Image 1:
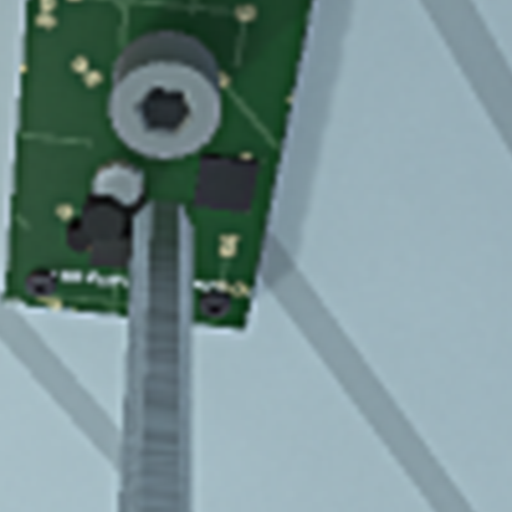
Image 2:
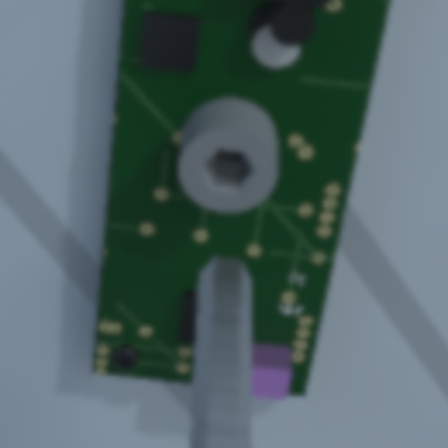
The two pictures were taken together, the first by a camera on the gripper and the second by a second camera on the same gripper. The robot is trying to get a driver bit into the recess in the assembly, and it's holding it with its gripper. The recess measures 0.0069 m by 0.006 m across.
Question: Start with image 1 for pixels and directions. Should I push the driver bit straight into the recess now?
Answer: Yes. It's lined up and straight, so guide it straight in.
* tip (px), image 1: (162, 220)
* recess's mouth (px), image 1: (165, 111)
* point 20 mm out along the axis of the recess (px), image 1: (162, 198)
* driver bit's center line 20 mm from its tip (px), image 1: (159, 334)
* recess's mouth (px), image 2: (228, 171)
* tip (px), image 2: (225, 274)
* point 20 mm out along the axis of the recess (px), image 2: (225, 253)
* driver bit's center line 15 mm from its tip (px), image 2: (222, 352)
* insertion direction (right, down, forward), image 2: [0.05, -0.55, 0.83]
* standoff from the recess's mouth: 24.4 mm
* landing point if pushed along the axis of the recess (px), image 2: (228, 171)
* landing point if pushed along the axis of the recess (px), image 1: (165, 111)
